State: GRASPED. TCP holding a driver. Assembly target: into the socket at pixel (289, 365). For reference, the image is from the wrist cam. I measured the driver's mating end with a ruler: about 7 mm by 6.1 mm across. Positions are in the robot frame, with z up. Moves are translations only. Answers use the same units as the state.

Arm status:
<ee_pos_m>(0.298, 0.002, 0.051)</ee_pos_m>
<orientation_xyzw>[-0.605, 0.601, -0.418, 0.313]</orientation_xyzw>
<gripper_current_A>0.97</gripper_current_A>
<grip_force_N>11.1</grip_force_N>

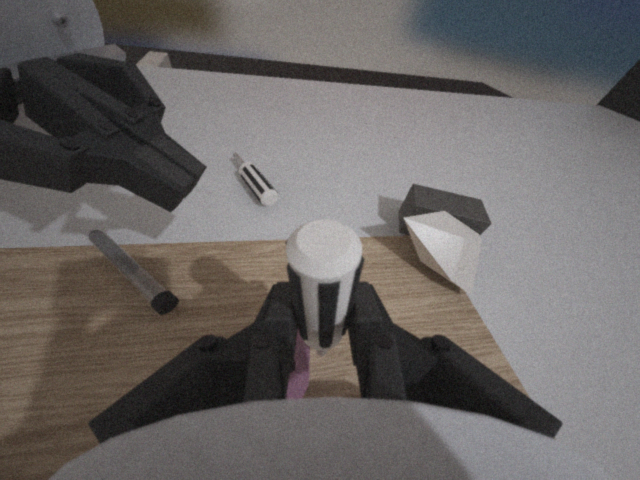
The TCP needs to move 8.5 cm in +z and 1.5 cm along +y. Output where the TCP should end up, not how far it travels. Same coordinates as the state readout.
(0.298, 0.017, 0.136)
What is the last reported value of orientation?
[-0.605, 0.601, -0.418, 0.313]
